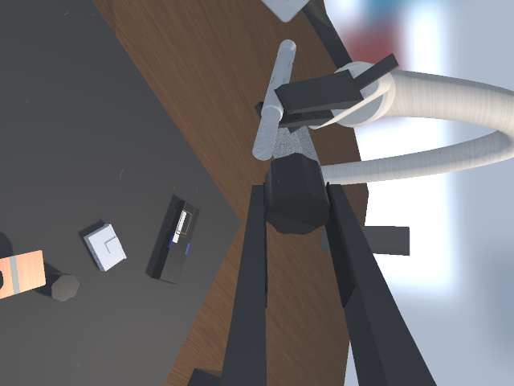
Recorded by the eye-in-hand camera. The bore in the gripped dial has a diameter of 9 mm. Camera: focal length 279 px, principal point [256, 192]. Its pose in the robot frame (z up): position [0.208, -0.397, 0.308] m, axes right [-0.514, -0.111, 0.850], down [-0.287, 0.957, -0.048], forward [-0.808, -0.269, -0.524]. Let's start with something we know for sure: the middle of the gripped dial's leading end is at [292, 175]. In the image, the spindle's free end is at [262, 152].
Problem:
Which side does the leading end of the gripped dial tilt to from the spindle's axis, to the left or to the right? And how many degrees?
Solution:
left, 9 deg
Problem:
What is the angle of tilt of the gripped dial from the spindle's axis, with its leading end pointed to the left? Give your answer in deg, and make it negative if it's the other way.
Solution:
9
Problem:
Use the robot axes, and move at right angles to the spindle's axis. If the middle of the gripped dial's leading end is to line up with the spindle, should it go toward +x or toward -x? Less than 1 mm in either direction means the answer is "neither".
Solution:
+x
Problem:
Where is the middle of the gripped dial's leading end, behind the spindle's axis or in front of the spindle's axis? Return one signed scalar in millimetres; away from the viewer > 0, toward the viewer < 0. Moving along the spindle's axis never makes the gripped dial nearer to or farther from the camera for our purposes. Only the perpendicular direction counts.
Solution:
-3.3
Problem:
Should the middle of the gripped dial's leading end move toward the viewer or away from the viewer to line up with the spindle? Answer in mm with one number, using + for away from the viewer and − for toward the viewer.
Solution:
3.3
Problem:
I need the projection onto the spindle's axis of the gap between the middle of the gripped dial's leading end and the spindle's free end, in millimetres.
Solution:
12.6 mm
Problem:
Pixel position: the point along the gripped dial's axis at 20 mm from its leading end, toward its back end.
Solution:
[298, 214]
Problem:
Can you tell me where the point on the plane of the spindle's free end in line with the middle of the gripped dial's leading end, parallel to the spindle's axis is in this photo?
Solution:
[295, 153]
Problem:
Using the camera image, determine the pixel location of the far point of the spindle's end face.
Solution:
[261, 160]
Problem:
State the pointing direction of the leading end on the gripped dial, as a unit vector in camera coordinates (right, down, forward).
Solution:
[0.00, -0.71, 0.71]
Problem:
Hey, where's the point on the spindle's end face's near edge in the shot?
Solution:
[263, 145]
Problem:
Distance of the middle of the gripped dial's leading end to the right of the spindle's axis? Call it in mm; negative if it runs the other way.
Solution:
13.9
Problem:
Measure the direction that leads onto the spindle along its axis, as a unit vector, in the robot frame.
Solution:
[-0.37, -0.92, -0.14]
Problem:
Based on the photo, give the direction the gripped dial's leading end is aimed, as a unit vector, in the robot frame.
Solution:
[-0.37, -0.87, -0.33]
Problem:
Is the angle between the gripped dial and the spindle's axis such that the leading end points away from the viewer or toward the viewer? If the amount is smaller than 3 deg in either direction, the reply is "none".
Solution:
away
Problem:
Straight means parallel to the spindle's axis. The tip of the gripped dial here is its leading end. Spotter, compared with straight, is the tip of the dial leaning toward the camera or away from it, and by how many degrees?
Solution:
Away from the camera, 7°
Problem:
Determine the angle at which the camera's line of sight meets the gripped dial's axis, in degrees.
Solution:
42 deg
